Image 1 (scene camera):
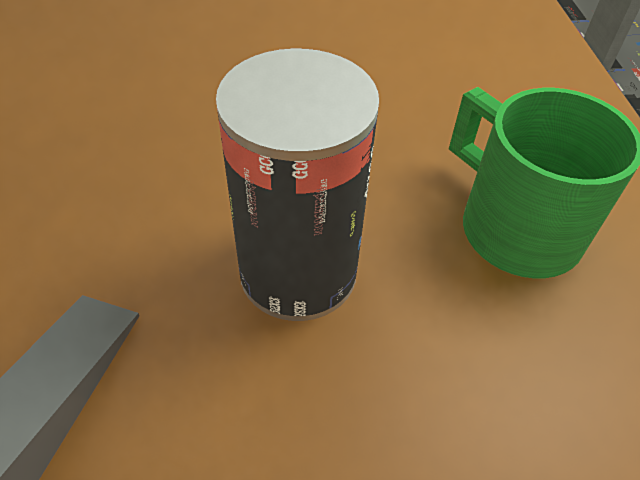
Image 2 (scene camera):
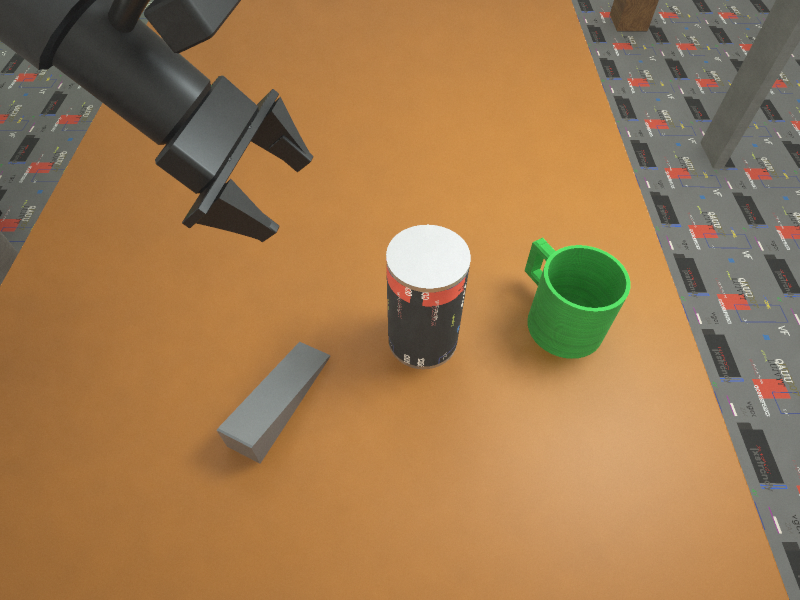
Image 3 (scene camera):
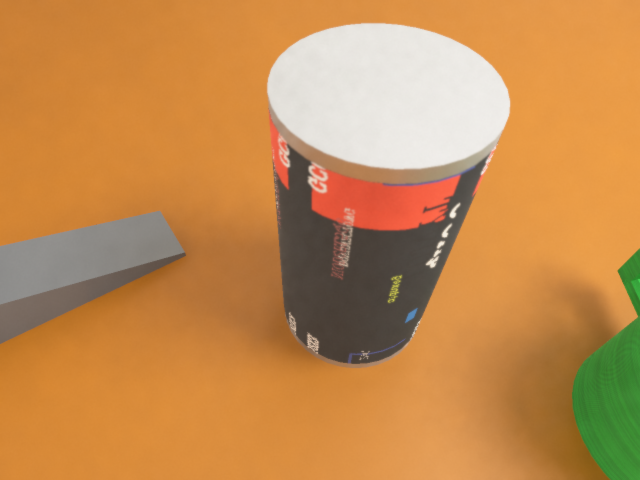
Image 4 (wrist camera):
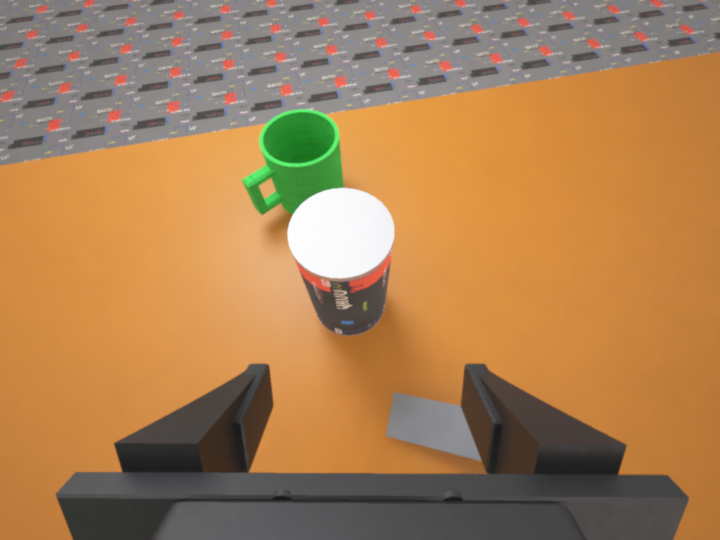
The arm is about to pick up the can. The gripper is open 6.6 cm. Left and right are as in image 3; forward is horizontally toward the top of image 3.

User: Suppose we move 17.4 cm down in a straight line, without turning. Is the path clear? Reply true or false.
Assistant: false
